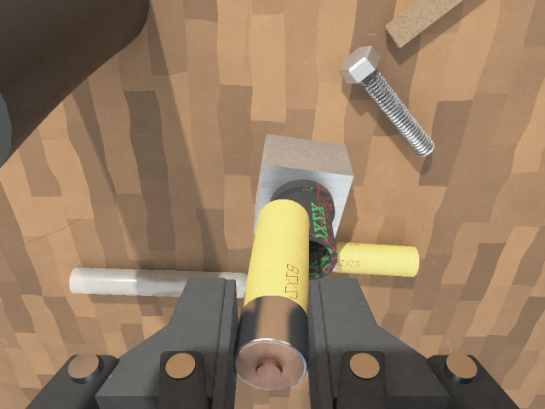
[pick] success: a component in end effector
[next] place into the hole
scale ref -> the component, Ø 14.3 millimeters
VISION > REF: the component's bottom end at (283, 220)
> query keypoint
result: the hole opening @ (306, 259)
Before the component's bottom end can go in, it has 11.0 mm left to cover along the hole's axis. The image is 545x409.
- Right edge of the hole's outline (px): (331, 258)
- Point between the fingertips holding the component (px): (272, 308)
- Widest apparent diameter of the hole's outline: 50 px
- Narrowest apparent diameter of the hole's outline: 36 px
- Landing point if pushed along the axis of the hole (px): (283, 198)

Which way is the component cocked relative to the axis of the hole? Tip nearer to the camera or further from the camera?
Further

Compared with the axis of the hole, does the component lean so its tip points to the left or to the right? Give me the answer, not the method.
Right

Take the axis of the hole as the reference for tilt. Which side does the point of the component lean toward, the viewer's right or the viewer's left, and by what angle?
The viewer's right, 4°

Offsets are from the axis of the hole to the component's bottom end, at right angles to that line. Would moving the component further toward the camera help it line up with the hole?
No
